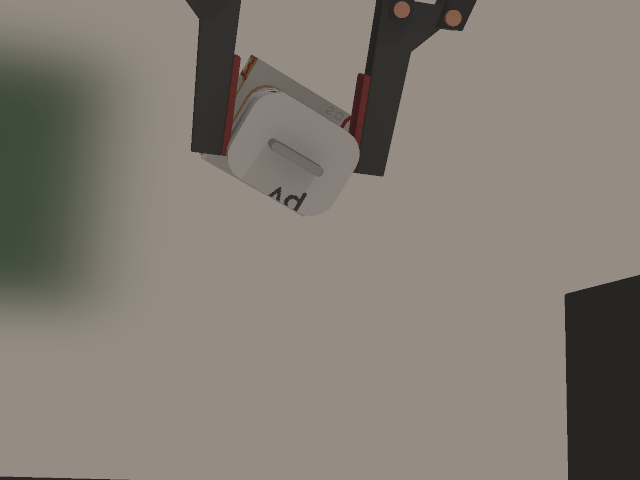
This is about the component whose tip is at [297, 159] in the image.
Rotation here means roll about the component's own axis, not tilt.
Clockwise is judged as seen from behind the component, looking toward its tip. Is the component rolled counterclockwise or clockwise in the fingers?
Counterclockwise
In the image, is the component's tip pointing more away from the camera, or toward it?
Toward
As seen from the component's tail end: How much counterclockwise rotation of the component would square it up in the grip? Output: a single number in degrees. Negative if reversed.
-23
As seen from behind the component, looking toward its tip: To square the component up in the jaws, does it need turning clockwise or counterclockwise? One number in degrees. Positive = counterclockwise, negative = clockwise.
-23
